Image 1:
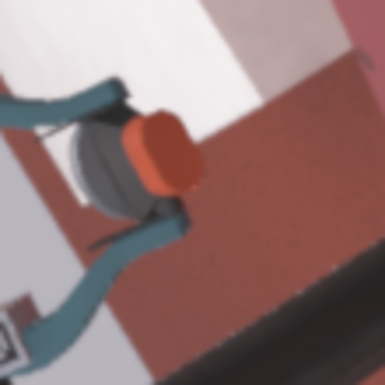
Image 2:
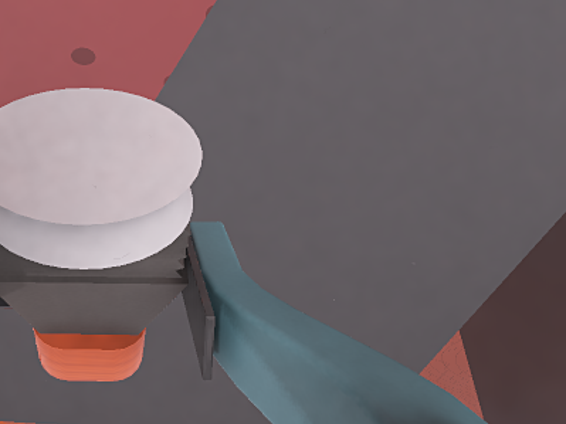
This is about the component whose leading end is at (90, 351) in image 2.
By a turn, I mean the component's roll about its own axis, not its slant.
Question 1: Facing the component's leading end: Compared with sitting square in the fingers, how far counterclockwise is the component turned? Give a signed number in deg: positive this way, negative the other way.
2
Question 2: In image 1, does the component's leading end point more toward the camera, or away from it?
toward
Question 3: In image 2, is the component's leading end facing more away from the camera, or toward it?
away
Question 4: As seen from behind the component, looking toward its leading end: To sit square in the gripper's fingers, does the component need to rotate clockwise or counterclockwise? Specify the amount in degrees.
counterclockwise, 2 degrees
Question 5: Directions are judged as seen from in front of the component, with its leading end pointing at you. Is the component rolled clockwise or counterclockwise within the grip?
counterclockwise
